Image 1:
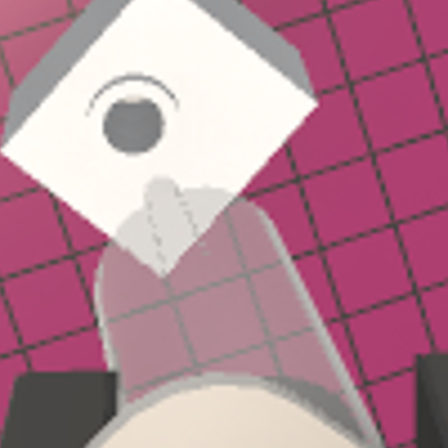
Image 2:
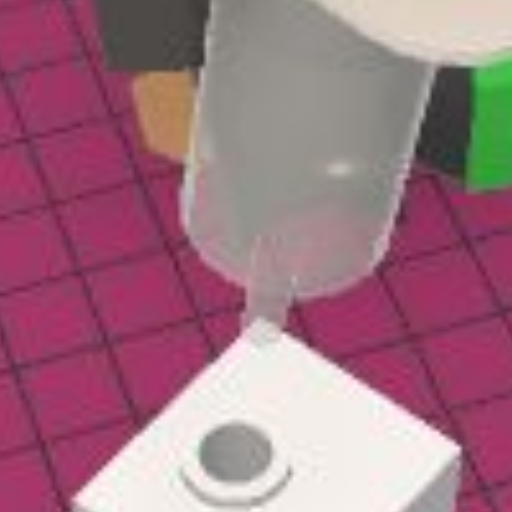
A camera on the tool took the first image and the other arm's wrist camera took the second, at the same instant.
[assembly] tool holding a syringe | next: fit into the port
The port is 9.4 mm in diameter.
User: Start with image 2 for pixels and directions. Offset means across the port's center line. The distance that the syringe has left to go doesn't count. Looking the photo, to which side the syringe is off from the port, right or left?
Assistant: Right
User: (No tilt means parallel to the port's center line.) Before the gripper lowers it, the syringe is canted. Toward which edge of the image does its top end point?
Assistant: Right
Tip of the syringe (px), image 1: (161, 192)
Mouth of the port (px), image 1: (133, 125)
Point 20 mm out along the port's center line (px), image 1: (135, 197)
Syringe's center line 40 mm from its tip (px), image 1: (232, 400)
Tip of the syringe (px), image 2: (260, 332)
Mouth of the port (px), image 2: (235, 453)
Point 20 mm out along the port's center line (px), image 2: (232, 353)
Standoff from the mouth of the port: 22 mm
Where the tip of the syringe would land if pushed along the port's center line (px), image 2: (262, 441)
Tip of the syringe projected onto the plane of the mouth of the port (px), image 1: (156, 114)
